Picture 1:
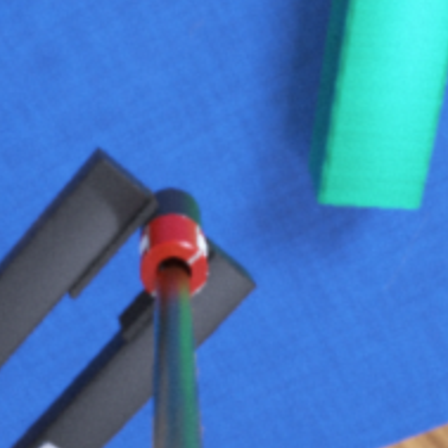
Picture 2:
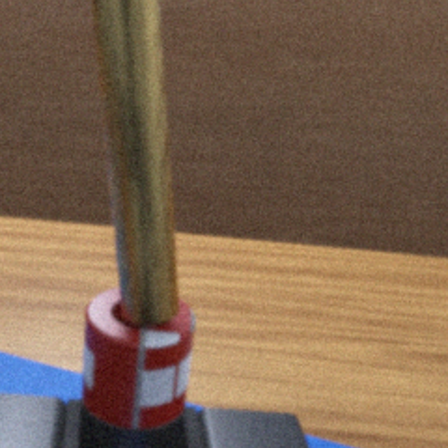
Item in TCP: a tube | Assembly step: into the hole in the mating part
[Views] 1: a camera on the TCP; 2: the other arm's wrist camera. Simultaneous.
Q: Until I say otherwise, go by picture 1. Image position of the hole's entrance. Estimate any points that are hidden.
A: (173, 272)

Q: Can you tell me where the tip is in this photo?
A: (172, 283)

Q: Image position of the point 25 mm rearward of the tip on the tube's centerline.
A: (174, 330)

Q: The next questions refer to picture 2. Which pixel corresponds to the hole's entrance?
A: (140, 312)

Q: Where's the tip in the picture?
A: (150, 310)

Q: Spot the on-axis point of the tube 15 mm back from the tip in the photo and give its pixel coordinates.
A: (139, 174)

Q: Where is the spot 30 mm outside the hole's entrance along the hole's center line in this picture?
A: (164, 32)

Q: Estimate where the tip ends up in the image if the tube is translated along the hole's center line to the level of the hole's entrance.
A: (149, 319)

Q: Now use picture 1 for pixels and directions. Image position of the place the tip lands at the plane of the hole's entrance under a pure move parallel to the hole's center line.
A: (172, 280)

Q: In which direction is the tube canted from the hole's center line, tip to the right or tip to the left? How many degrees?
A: 0°

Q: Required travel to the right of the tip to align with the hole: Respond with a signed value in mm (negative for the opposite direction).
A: 0.2

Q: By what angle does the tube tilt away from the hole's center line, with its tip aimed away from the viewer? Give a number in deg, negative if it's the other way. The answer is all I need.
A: 11

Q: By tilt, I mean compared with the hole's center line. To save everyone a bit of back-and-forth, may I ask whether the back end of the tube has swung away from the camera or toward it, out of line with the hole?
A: Toward

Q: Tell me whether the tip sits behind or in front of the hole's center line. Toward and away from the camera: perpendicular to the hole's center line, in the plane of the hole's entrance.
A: behind

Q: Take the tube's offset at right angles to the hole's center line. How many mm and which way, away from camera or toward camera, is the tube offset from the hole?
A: 1.6 mm away from the camera.

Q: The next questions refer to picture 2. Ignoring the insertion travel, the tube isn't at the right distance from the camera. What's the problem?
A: It's too close to the camera.

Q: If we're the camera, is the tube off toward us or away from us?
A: toward us

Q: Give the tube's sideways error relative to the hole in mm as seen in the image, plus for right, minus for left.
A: +1.1 mm
